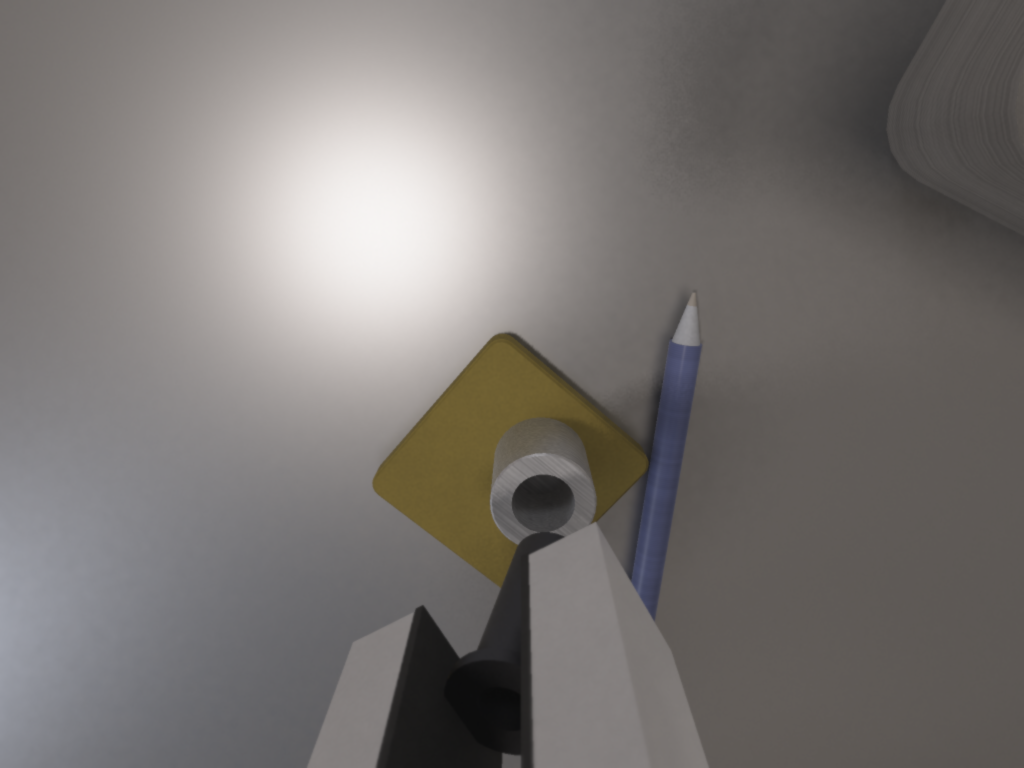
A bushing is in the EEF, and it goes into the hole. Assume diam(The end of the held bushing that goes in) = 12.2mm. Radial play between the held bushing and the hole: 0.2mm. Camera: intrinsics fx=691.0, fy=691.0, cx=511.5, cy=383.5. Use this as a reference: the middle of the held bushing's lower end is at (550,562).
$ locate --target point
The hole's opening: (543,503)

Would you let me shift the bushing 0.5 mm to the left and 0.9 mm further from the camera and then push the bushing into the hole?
No. Tilt the bushing's rear end 14° to the right and 7° nearer to the camera, pivoting on its tip. Then make that move, and push it straight in.
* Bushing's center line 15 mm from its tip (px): (530,627)
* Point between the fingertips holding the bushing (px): (511,641)
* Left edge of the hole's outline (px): (511,505)
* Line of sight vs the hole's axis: 26°
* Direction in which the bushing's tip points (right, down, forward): [0.25, -0.40, 0.88]
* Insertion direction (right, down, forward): [0.01, -0.28, 0.96]
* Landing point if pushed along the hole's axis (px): (545,499)
